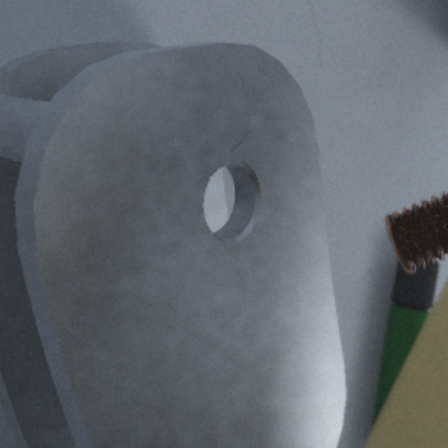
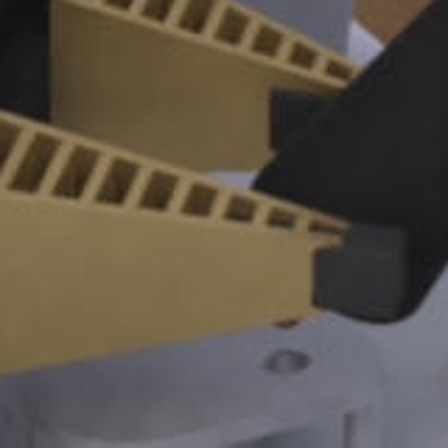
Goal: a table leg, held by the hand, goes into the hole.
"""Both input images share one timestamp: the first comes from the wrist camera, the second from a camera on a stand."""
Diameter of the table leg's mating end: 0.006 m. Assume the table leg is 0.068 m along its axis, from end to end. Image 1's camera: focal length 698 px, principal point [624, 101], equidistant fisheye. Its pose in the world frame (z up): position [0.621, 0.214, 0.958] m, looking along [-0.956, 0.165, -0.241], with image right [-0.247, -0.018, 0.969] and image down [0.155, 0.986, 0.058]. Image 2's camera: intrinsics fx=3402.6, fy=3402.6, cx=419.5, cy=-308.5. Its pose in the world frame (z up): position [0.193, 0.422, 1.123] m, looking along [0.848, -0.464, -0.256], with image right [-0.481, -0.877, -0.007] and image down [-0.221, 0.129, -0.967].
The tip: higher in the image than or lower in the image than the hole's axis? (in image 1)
lower
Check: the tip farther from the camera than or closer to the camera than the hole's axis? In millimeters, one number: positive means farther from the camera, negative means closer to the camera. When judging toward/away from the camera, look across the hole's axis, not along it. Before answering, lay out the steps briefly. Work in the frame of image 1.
Image 1: tip at [397, 244], hole at [233, 202]
Image 2: tip at [278, 313], hole at [284, 361]
Let g be the gap along the axis, d the offset away from image 1's camera, and s the offset downward in image 1
s ≈ 0.9 mm
In image 1 it looks 15.2 mm out along the axis: 0.71 g + 0.71 d - 0.01 s = 15.2
In image 2 it looks 6.4 mm out along the axis: 0.9 g - 0.44 d - 0.01 s = 6.4
Solving: g = 11.8 mm, d = 9.6 mm
Answer: +9.6
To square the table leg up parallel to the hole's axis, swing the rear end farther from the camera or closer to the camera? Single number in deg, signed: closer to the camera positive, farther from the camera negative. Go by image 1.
+20
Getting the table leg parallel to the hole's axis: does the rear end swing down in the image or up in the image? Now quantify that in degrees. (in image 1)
down, 31 degrees
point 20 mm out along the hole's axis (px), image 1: [425, 237]
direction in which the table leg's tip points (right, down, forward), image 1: [-0.90, 0.38, -0.21]
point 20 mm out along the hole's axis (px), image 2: [281, 227]
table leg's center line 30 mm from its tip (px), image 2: [397, 168]
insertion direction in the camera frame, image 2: [0.01, 0.97, 0.26]
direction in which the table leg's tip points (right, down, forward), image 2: [-0.54, 0.71, 0.45]
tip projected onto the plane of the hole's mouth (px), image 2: [280, 393]
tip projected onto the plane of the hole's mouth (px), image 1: [298, 226]
